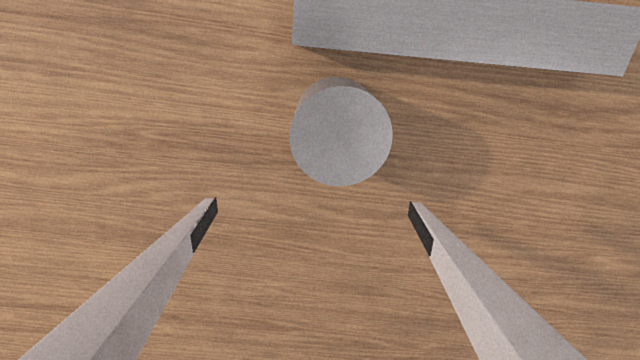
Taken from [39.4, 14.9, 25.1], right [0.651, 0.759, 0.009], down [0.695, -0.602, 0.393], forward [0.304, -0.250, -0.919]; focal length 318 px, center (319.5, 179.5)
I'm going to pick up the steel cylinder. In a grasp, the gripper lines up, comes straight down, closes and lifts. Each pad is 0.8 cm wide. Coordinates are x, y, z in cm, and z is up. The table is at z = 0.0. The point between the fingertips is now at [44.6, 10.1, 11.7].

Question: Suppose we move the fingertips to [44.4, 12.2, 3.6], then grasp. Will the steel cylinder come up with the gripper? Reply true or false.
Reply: true
